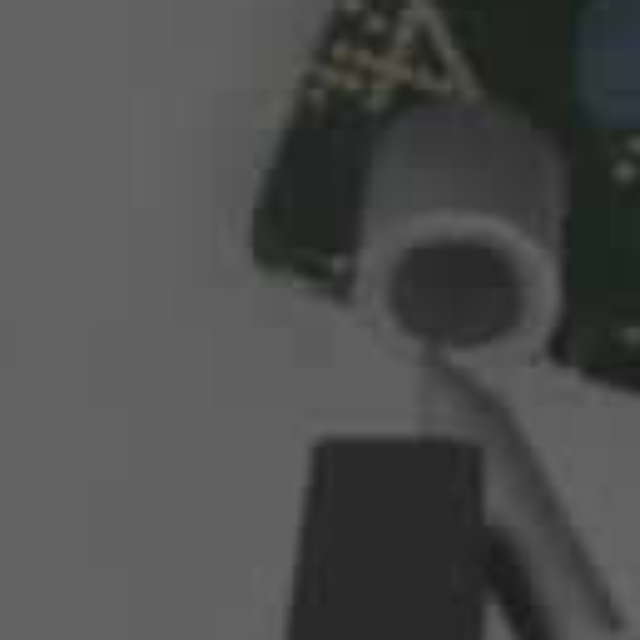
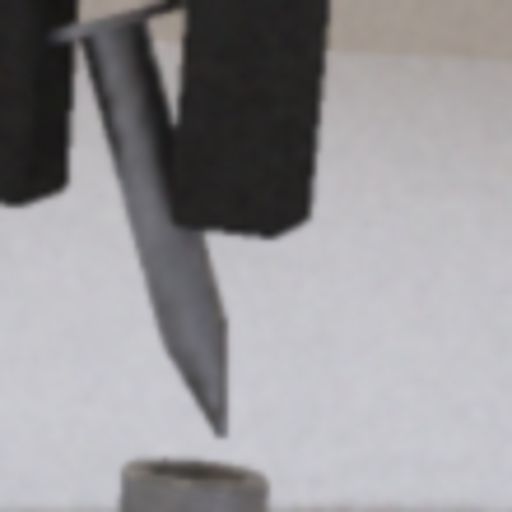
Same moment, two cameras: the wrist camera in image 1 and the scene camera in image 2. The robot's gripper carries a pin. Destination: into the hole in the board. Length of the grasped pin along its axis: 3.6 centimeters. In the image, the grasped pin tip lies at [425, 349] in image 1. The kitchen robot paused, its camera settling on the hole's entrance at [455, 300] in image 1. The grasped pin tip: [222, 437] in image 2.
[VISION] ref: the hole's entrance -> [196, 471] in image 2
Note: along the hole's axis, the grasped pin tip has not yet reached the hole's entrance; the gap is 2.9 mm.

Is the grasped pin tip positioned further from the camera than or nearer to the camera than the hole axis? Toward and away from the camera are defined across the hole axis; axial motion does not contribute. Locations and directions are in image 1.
Further

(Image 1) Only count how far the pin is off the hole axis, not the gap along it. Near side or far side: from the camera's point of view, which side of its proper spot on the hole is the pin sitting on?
Far side

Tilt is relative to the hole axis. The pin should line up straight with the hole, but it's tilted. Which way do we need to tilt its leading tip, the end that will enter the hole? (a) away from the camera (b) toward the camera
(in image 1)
b

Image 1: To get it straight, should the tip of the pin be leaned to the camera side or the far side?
Lean it 4° to the camera side.

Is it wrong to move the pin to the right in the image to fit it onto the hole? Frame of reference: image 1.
No

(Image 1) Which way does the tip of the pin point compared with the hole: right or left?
Left

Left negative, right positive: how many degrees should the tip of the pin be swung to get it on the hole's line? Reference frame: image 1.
20°
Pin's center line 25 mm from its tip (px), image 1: [557, 607]
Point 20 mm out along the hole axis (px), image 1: [436, 518]
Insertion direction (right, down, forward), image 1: [-0.01, -0.68, 0.73]
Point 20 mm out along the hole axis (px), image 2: [216, 233]
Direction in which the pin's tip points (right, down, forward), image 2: [0.25, 0.92, 0.31]
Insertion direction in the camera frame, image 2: [-0.10, 0.93, 0.35]
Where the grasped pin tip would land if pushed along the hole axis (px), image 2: [219, 471]
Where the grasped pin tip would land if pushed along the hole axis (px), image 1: [428, 320]
